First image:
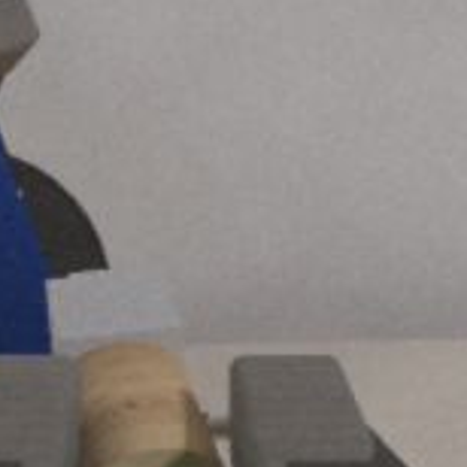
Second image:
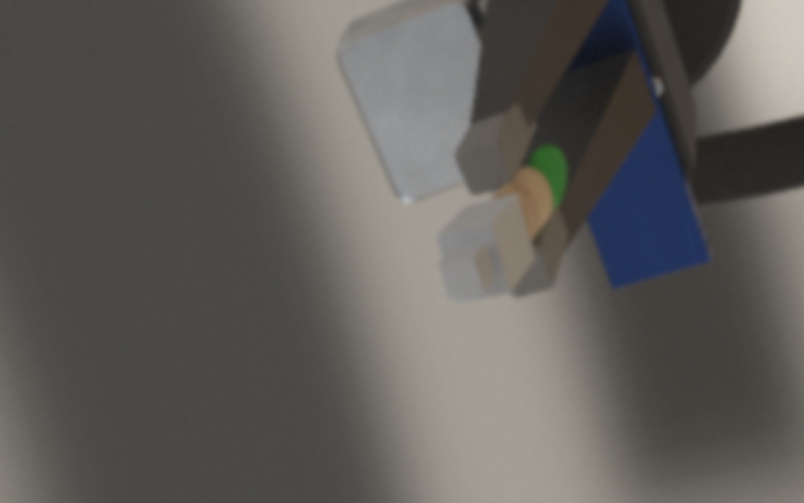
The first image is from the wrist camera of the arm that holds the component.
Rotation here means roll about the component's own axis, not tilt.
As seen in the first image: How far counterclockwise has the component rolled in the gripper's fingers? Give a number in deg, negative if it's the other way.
4
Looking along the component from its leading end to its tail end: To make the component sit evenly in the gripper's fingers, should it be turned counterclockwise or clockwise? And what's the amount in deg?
Counterclockwise, 4 deg
